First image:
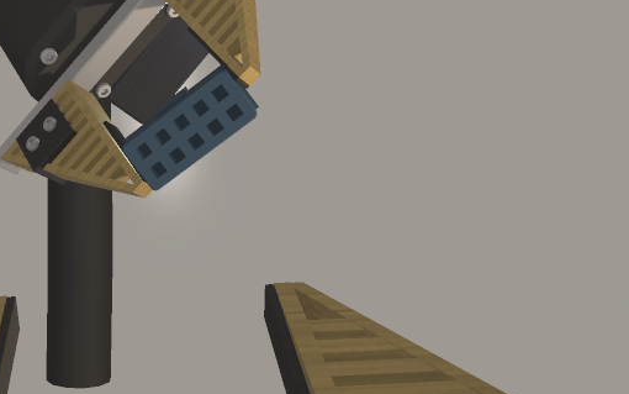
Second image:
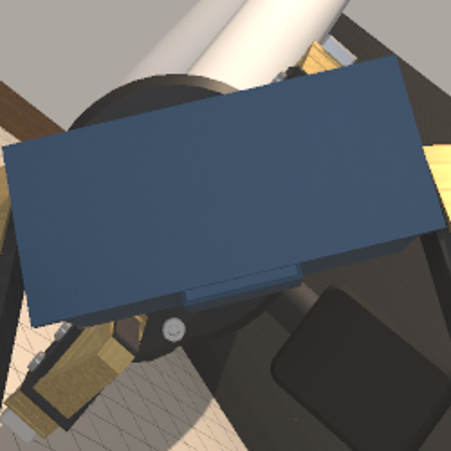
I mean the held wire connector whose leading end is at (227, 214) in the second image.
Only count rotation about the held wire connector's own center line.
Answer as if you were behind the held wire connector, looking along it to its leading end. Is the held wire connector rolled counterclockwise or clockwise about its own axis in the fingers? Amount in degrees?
10 degrees counterclockwise
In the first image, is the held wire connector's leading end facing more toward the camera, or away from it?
toward
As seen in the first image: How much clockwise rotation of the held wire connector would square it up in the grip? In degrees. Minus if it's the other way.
-10
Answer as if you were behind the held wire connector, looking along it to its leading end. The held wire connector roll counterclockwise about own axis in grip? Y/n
yes
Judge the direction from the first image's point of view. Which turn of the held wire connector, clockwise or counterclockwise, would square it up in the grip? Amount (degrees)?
10 degrees counterclockwise
